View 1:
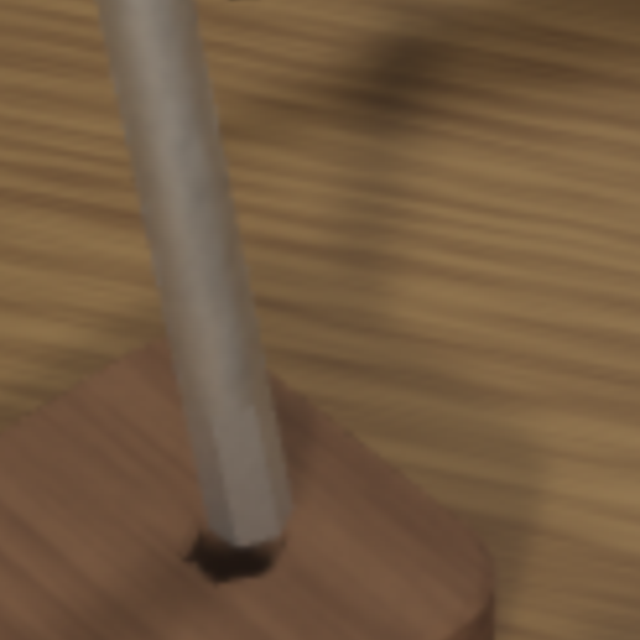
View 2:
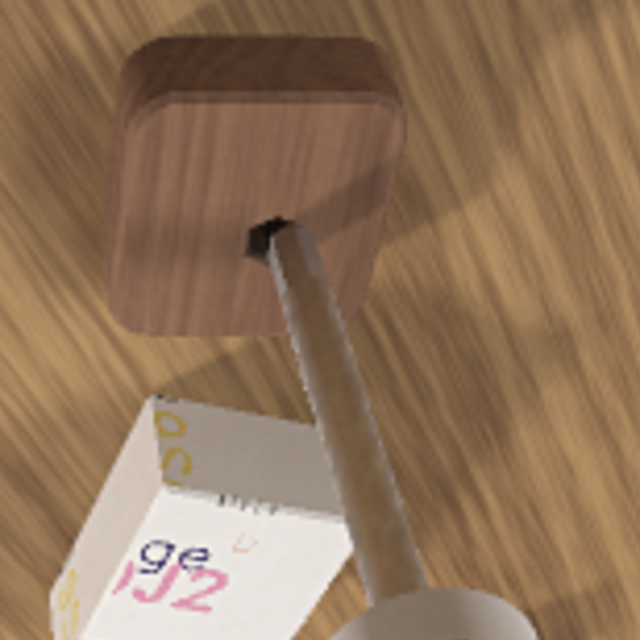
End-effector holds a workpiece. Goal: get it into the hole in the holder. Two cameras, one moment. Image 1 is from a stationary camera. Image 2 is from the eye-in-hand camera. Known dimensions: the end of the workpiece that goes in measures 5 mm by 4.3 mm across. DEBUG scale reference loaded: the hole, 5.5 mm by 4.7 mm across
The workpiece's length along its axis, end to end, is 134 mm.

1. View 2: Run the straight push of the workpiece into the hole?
Not yet. Swing the workpiece's rear end 3 deg left and 9 deg away from the camera, pivoting on its tip. Move the workpiece 1 mm left. Then slide it straight in.
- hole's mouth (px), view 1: x=233, y=543
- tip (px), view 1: x=252, y=522
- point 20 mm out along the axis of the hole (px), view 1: x=215, y=292
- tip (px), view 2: x=290, y=244
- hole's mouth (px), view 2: x=274, y=241
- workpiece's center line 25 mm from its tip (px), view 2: x=334, y=387
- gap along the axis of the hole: 1 mm
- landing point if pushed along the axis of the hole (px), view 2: x=289, y=240
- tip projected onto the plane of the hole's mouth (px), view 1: x=252, y=528
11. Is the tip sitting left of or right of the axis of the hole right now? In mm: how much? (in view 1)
1 mm right
